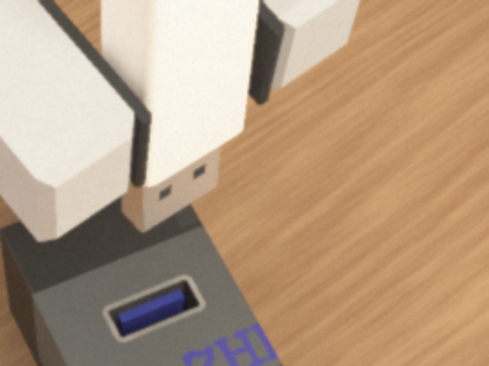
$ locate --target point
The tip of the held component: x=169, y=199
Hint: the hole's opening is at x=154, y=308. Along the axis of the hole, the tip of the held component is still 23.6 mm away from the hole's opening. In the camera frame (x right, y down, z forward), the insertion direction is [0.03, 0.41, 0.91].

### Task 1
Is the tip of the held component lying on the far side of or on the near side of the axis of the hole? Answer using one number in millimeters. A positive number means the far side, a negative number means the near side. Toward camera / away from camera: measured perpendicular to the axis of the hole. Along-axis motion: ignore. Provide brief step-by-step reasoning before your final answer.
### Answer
Tip at x=169, y=199, hole at x=154, y=308
Gap along the axis ≈ 23.6 mm
Pushed straight in, it lands at x=163, y=291
Its miss has a component of 17.7 px to the far side
Scale that way ≈ 6.28 px/mm
Offset = 17.7 / 6.28 = 2.8 mm
=> 2.8

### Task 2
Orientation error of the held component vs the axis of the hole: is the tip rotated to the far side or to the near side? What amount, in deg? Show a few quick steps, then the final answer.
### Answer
Tip at x=169, y=199
30 mm back along its center line: x=179, y=28
If it were straight, that would be at x=178, y=46
The difference has a component of 18.7 px to the far side
At about 7.5 px/mm, that's 18.7 / 7.5 = 2.5 mm
Its tail end leans asin(2.5 / 30) = 5° that way, so its tip points to the near side
=> Near side, 5°

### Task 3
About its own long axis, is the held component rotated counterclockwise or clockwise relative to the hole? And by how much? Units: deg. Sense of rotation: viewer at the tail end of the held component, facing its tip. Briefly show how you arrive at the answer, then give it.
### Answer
Across its tip, its midline runs from x=131, y=222 to x=206, y=176
Matched to the hole, that would run from x=125, y=215 to x=211, y=183
So it's rolled about 12° counterclockwise
=> Counterclockwise, 12°
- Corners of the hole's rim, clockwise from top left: x=107, y=311, x=186, y=278, x=201, y=305, x=121, y=338
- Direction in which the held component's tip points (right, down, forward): [0.02, 0.48, 0.88]
